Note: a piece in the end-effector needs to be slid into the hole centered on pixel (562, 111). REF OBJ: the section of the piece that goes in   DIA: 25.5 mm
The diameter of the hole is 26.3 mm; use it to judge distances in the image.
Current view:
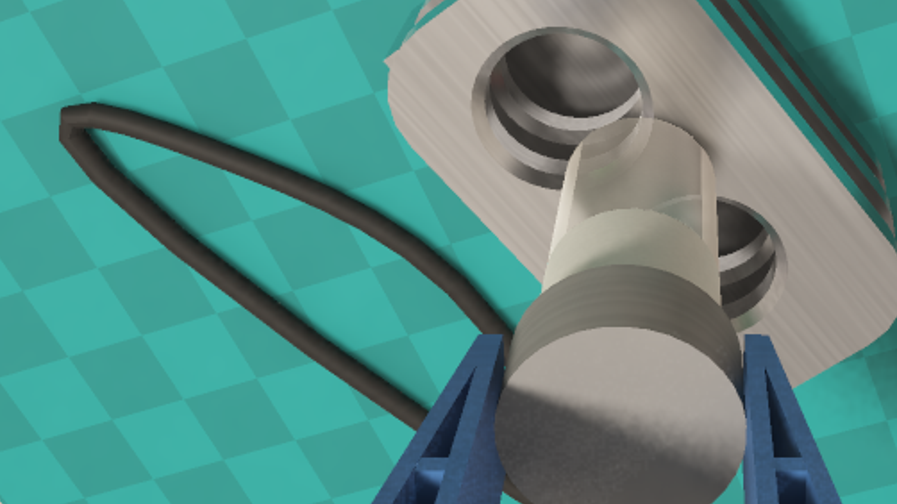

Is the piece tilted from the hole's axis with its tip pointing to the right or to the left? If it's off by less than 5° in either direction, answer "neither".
neither
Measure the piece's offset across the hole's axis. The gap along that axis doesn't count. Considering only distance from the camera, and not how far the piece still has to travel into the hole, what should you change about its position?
Move it closer to the camera
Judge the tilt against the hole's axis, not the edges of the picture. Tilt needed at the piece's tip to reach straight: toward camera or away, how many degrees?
Toward, 3°
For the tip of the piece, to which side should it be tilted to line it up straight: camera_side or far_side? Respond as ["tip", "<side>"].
["tip", "camera_side"]
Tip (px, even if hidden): (640, 184)
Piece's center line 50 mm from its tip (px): (627, 349)
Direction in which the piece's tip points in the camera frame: [-0.01, -0.40, 0.91]
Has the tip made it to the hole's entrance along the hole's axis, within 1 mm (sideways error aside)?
Yes
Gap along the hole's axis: 0.8 mm
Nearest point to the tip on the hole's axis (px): (561, 113)
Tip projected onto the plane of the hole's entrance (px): (640, 181)
